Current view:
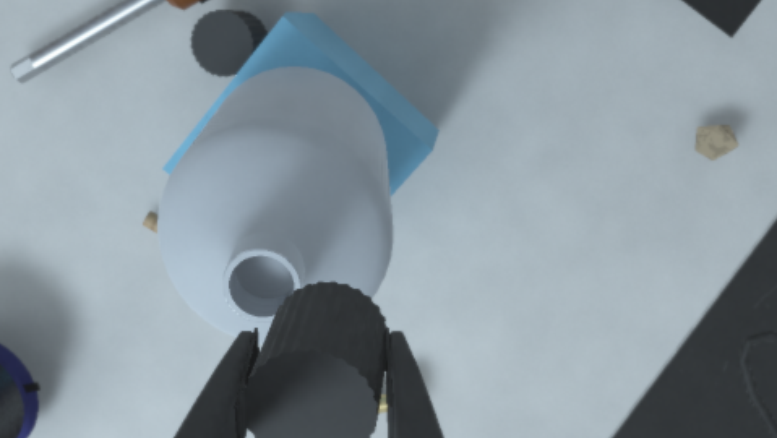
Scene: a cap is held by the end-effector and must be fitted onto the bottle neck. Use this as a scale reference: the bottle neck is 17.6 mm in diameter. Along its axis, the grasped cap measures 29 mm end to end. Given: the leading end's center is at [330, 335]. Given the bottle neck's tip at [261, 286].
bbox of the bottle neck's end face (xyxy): [221, 248, 301, 323]
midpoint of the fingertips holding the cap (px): [322, 349]
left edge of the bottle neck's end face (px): [222, 279]
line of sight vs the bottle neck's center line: 22 degrees
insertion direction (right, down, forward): [0.00, -0.43, 0.90]
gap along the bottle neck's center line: 25 mm
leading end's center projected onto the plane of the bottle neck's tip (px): [334, 289]

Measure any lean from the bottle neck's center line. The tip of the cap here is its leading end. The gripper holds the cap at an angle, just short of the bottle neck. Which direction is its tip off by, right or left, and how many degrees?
Right, 5 degrees

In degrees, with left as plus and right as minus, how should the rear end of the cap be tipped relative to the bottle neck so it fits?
-5°

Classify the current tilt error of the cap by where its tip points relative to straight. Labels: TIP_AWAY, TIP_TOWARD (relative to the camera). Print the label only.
TIP_TOWARD
